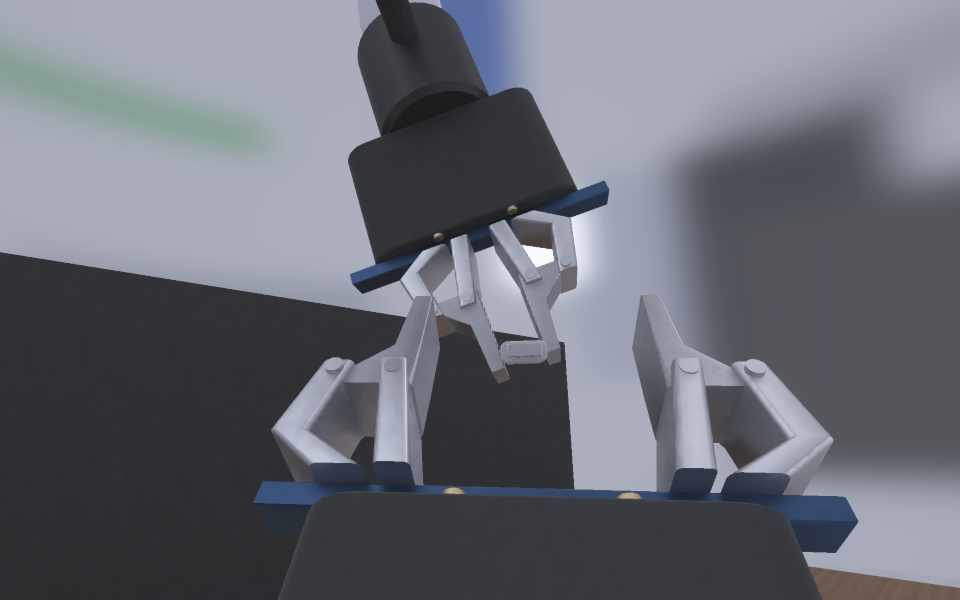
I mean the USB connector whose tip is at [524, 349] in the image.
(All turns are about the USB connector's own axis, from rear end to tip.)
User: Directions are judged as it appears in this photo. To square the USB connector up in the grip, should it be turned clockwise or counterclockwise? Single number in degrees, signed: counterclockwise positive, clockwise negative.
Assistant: 18
